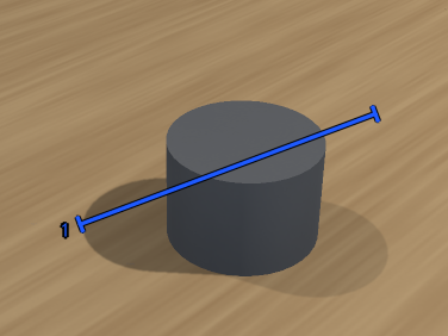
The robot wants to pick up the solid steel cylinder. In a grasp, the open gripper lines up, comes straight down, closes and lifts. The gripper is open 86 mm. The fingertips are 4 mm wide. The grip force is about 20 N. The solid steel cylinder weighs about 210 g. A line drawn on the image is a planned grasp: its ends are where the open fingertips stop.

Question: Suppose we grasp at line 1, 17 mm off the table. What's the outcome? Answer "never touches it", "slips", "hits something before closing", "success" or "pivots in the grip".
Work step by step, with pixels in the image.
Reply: Open fingertips: (80, 224) and (375, 113)
Way in: clear.
The fingers overlap it by 8 mm from their tips.
Width at the pads: 36 mm
Once gripped, the pads press on it head-on.
Weight: about 210 g
Center of mass: (244, 184), 2 mm horizontally from the middle of where it's gripped
The pads can hold that.
Answer: success
